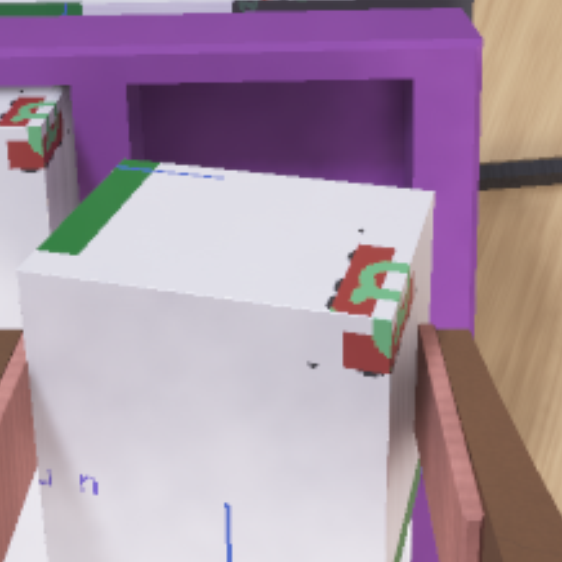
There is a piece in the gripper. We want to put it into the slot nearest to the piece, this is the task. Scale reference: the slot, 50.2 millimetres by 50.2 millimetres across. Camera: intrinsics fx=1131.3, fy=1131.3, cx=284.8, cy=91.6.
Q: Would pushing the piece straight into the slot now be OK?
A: No. Tilt the piece's rear end 14.9° to the right and 4.8° nearer to the camera, pivoting on its leading end. Move the piece 2.6 mm nearer to the camera. Then guide it straight in.
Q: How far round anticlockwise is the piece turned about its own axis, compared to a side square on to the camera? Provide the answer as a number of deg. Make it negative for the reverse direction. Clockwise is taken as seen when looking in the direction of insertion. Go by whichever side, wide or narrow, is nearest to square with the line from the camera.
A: 23.9
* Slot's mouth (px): (273, 215)
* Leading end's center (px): (276, 313)
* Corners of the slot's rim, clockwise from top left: (125, 84), (414, 78), (411, 337), (142, 342)
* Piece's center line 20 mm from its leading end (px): (237, 389)
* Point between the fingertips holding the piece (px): (231, 377)
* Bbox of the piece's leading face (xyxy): [124, 158, 434, 463]
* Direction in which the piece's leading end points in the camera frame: [0.26, -0.34, 0.90]
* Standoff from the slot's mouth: 32.6 mm
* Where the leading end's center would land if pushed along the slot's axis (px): (277, 228)
